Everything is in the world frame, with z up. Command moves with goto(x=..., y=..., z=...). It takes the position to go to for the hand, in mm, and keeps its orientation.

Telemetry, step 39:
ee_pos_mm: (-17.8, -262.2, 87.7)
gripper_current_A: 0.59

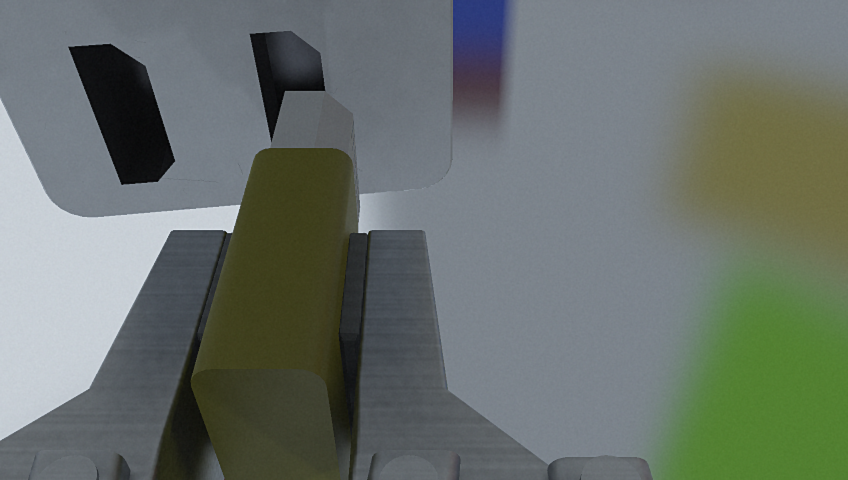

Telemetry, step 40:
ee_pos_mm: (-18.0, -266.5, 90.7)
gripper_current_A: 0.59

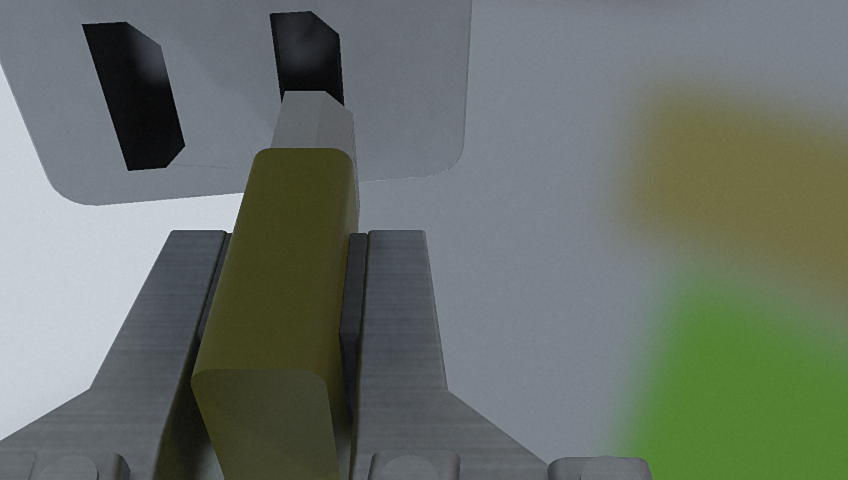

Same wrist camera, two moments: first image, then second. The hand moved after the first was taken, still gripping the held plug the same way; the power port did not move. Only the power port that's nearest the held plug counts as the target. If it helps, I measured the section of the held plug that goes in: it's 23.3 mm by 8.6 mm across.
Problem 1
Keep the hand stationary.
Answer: goto(x=-18.0, y=-266.5, z=90.7)
